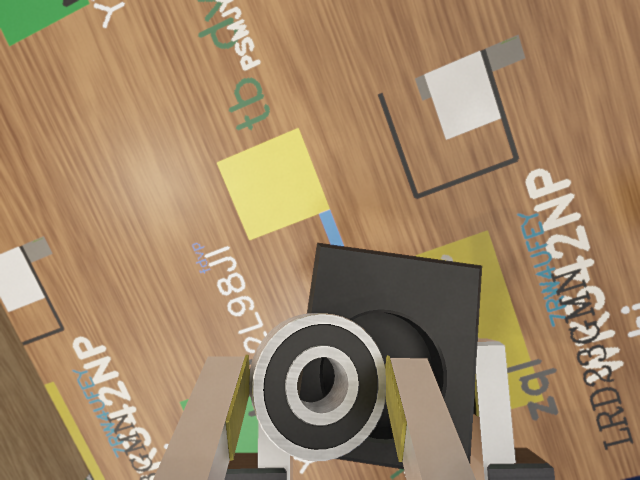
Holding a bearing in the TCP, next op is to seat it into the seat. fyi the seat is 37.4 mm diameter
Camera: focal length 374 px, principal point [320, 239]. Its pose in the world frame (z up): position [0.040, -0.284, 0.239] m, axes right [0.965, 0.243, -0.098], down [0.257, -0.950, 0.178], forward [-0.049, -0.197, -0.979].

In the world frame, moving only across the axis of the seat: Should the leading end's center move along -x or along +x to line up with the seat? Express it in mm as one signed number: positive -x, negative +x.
-21

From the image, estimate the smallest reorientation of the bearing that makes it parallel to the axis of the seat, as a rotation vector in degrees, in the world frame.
[4, -13, 5]

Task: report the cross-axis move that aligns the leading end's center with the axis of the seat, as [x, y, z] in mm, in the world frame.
[21.0, 5.3, -2.1]

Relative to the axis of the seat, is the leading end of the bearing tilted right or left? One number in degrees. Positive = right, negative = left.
-14.6

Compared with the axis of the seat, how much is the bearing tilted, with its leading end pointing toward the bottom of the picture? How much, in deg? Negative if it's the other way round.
0.4

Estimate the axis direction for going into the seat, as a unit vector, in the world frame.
[0.00, -0.37, -0.93]
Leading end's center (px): [312, 377]
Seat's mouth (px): [383, 374]
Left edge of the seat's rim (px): [322, 374]
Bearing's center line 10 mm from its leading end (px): [320, 383]
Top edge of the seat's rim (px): [381, 312]
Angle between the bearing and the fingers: 34.8°
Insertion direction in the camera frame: [0.00, 0.19, 0.98]
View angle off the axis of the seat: 12.7°
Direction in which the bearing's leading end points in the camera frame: [-0.25, 0.19, 0.95]

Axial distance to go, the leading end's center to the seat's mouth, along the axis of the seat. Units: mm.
Can't tell exactly when looking along the axis: about 0 to 13 mm. A side view would help.
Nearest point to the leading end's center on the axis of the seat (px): [386, 377]
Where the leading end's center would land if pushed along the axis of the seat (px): [312, 374]
